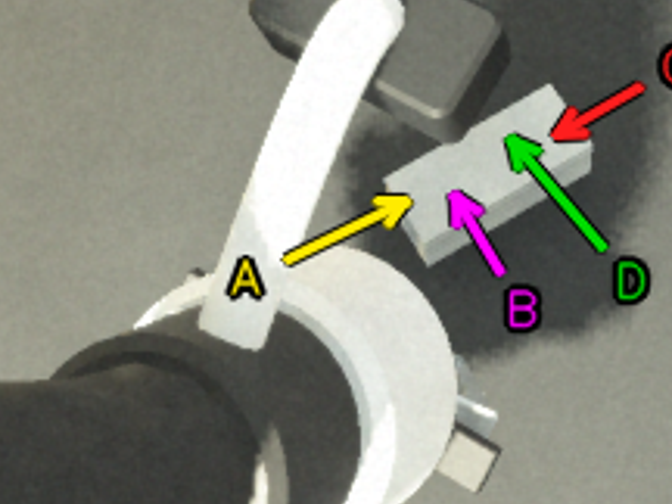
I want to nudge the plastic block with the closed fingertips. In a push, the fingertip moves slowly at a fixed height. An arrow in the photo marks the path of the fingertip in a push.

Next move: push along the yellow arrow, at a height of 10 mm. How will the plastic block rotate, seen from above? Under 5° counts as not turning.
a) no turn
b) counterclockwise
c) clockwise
a
